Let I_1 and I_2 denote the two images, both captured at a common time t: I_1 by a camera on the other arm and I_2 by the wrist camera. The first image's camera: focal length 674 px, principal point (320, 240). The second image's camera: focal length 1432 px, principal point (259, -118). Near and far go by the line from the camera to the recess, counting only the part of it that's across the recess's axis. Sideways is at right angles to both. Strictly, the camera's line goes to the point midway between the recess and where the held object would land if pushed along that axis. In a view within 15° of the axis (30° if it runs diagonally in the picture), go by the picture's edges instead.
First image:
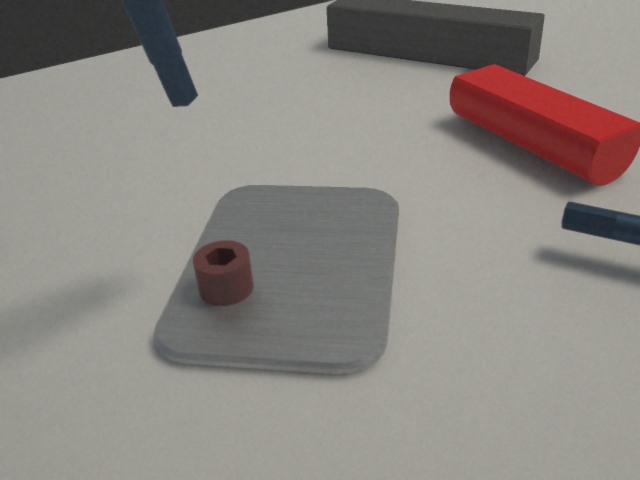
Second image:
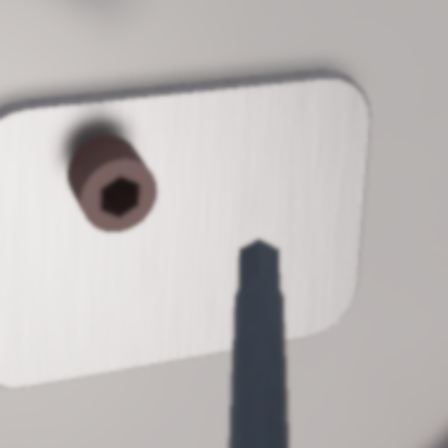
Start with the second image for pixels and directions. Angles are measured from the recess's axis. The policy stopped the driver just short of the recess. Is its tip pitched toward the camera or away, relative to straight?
Its tip is pitched away from the camera.
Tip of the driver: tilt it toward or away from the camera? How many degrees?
Toward, 14°
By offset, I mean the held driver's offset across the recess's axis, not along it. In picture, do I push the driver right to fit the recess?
No
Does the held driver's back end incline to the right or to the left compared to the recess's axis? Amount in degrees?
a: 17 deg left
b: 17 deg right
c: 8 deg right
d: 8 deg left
a
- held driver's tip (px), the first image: (183, 97)
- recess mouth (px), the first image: (221, 256)
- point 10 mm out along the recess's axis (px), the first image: (213, 213)
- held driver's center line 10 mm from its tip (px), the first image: (165, 55)
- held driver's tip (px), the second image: (259, 258)
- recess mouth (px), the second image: (119, 196)
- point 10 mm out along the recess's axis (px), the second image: (141, 231)
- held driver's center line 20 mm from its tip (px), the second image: (259, 347)
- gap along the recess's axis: 29 mm
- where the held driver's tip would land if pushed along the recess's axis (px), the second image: (181, 154)
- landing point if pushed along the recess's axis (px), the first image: (207, 230)
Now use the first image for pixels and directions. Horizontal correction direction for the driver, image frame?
right
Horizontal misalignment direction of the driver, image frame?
left
